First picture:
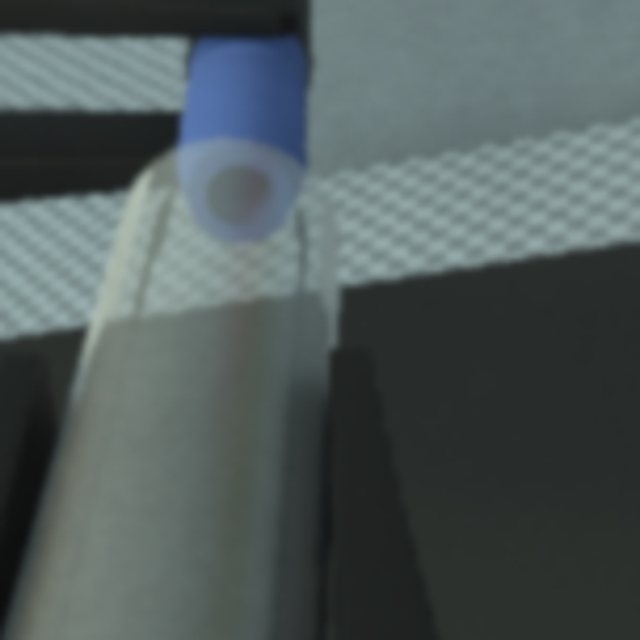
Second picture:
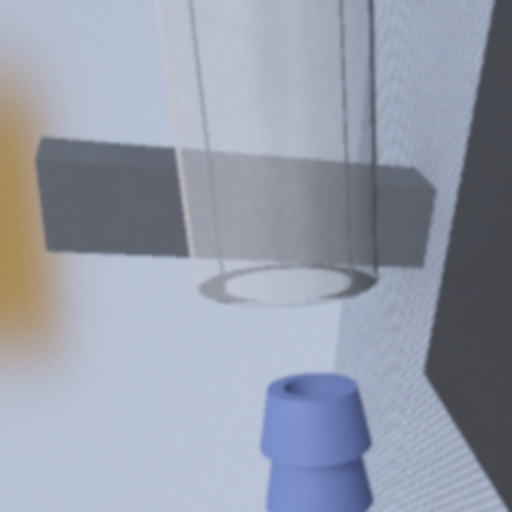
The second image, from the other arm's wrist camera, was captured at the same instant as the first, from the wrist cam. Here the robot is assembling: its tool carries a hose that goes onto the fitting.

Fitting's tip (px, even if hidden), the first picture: (239, 195)
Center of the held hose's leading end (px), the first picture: (231, 236)
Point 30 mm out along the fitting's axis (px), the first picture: (224, 405)
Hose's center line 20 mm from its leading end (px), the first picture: (207, 385)
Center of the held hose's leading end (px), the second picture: (287, 283)
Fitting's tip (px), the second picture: (312, 386)
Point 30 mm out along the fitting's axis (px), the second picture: (290, 27)
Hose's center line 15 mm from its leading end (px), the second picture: (273, 99)
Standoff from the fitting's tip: 10.0 mm
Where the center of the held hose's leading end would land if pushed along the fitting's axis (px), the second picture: (295, 387)
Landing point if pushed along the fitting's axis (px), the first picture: (235, 177)

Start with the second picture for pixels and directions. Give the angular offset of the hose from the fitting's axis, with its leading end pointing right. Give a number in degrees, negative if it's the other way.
0

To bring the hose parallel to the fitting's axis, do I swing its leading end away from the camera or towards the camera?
Towards

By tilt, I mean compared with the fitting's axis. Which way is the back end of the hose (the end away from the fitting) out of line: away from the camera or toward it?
Toward it
